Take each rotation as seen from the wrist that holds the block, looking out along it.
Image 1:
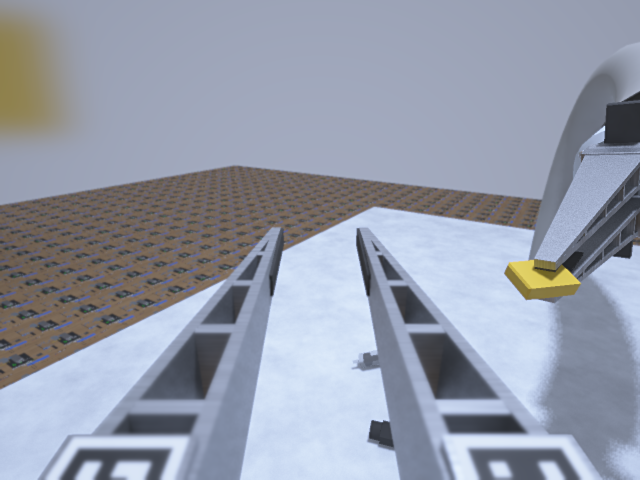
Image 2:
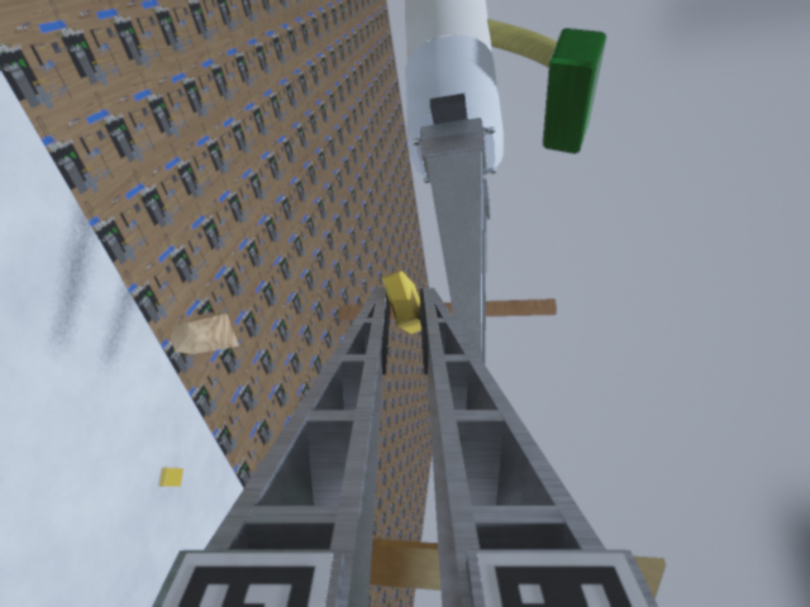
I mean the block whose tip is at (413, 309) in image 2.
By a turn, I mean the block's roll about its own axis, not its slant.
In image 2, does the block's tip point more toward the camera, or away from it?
away
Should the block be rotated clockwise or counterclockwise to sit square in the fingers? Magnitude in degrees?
clockwise, 18.4°
